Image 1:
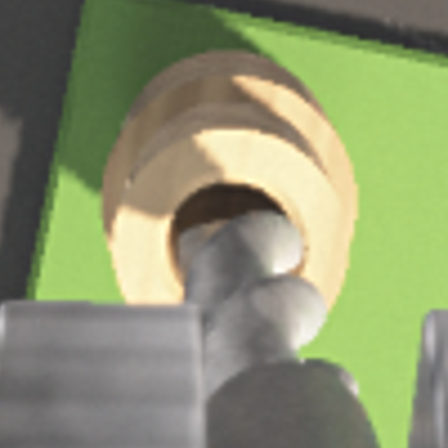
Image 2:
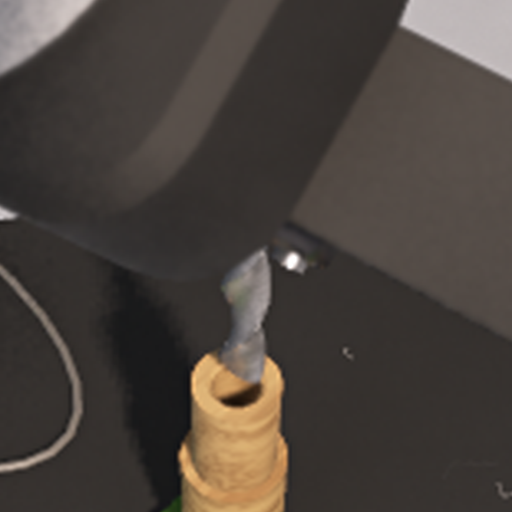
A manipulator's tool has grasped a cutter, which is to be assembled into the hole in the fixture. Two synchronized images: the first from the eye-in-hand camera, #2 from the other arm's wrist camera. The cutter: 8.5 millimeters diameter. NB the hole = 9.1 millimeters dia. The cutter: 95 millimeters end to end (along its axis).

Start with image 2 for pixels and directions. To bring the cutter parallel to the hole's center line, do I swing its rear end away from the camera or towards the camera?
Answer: away
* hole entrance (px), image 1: (230, 246)
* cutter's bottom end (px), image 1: (239, 250)
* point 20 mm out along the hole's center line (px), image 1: (232, 291)
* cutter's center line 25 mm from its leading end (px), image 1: (255, 325)
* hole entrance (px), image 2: (236, 383)
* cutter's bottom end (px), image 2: (241, 368)
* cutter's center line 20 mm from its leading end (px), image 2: (244, 306)
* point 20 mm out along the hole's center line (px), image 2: (239, 318)
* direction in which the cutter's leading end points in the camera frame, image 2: [-0.03, 0.59, 0.81]
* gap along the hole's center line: 5 mm
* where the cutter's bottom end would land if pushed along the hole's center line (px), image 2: (240, 383)
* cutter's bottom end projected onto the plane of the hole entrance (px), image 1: (238, 240)

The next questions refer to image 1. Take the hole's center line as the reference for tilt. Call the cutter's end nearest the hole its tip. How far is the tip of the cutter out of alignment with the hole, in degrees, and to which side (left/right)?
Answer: 2 degrees, left

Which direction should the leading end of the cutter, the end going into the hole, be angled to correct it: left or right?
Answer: right
